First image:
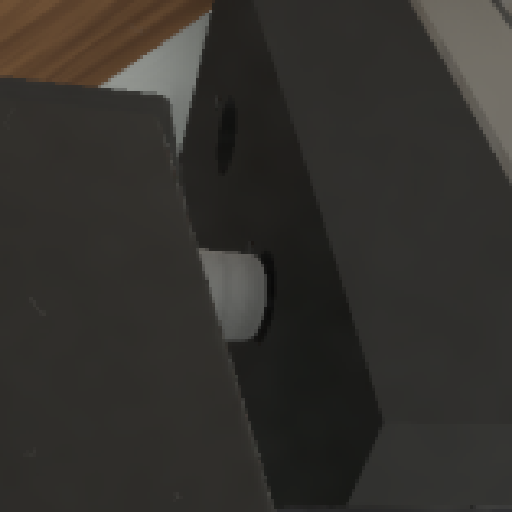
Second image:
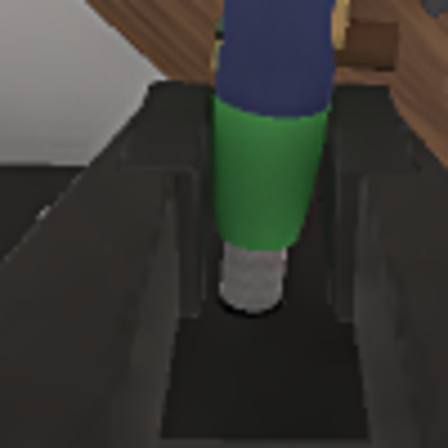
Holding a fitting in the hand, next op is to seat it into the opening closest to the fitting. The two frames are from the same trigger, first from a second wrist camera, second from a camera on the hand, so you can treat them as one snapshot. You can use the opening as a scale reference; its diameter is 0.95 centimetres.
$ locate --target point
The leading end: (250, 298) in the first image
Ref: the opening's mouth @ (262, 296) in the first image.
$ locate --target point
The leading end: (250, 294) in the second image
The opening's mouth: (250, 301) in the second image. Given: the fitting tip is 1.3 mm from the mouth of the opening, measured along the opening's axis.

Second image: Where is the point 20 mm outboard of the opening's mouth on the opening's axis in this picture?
(251, 172)
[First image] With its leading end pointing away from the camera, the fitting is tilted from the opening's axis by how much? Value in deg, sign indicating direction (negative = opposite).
7
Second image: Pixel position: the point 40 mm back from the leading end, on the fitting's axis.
(280, 29)
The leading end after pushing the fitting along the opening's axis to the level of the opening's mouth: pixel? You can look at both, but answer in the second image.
(250, 302)
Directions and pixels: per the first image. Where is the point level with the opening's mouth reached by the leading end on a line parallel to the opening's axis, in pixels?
(262, 299)
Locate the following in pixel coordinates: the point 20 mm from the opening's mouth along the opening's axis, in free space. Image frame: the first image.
(64, 279)
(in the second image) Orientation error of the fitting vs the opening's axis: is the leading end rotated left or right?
Left
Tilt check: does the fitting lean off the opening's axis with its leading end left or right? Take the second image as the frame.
Left
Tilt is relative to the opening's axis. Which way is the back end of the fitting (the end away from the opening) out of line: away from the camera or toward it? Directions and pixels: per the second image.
Toward it
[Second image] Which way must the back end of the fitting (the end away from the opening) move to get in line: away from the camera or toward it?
Away from the camera
